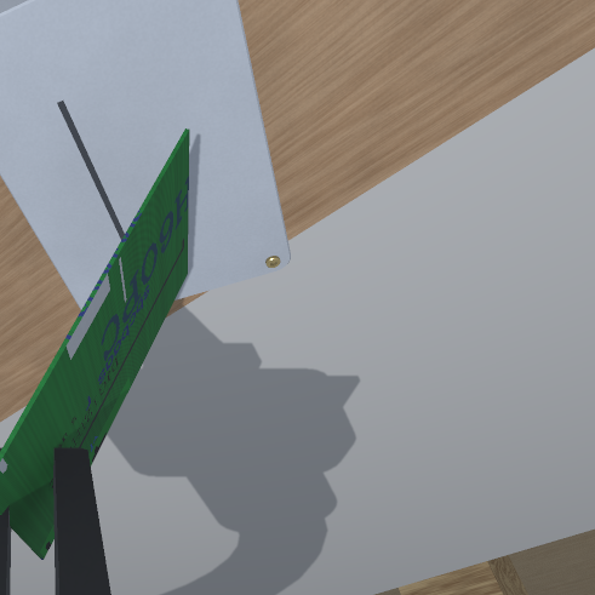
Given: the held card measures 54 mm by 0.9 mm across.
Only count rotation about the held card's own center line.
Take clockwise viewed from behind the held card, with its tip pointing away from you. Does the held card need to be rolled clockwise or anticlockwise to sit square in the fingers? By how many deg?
13° clockwise

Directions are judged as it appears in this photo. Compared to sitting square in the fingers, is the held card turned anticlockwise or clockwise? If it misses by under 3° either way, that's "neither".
Anticlockwise

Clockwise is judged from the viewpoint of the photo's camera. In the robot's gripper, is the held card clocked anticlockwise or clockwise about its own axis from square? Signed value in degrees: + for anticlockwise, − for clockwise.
13
